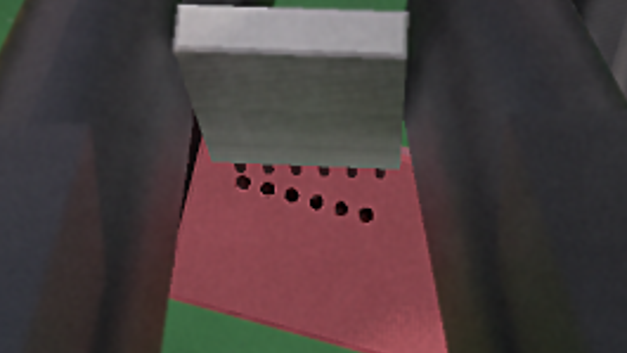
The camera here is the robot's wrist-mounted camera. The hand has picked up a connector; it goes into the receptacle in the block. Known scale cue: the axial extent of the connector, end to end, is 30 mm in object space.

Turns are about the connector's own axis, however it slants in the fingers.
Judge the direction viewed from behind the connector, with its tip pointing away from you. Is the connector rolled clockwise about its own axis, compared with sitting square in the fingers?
Yes
